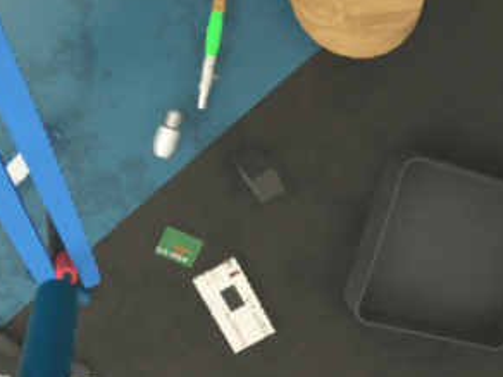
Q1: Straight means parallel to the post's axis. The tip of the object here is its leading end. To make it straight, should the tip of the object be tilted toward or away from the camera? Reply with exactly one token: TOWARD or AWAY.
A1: AWAY

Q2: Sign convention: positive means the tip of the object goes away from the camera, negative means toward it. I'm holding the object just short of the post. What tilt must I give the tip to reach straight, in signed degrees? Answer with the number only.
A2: 6

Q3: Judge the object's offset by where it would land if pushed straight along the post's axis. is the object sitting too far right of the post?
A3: no

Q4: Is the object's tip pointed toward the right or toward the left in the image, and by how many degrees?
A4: Toward the right, 6°

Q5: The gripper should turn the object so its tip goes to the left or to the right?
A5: So the tip goes to the left.

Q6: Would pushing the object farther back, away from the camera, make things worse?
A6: No
